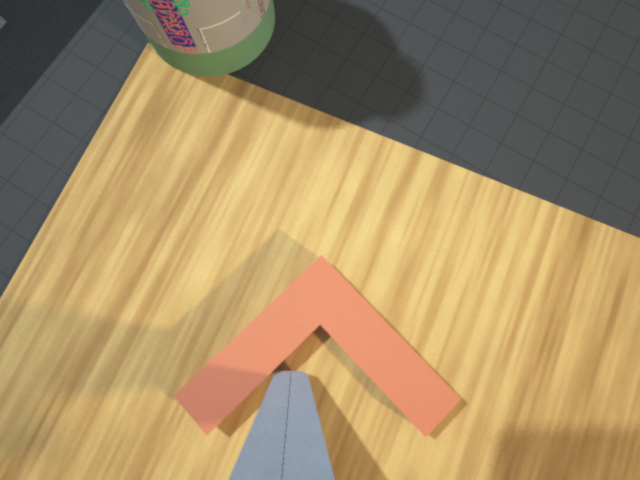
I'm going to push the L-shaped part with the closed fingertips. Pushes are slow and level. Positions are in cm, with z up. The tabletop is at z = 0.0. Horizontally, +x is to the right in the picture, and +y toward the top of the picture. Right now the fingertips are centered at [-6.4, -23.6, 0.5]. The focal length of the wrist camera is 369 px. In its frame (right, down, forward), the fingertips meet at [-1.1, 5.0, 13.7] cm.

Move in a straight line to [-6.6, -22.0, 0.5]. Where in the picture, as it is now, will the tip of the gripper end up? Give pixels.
[286, 330]

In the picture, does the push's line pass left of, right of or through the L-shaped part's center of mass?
Left of it

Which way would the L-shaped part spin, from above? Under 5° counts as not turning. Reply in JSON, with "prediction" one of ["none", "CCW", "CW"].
{"prediction": "CW"}
